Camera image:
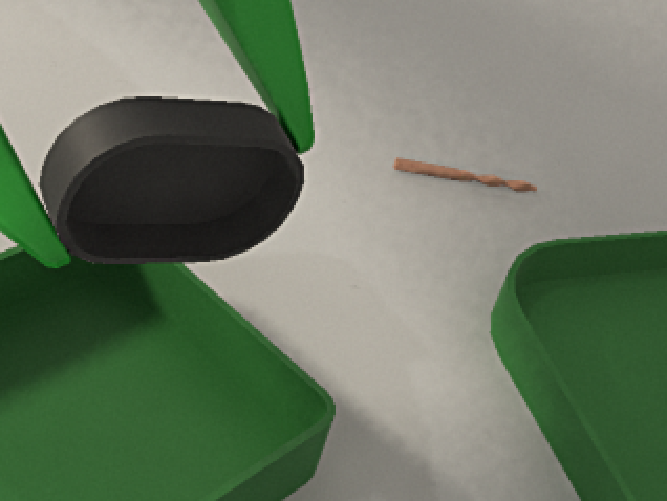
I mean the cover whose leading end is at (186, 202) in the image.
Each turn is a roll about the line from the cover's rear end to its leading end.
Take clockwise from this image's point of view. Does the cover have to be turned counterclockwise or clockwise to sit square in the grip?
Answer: counterclockwise
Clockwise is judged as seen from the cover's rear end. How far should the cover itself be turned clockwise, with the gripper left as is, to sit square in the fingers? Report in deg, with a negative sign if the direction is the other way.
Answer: 30
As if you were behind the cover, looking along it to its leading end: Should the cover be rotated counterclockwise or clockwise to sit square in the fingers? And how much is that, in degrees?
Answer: clockwise, 30°
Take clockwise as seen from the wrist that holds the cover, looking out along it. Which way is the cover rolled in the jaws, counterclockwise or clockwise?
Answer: counterclockwise
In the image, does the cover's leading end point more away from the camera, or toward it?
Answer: toward
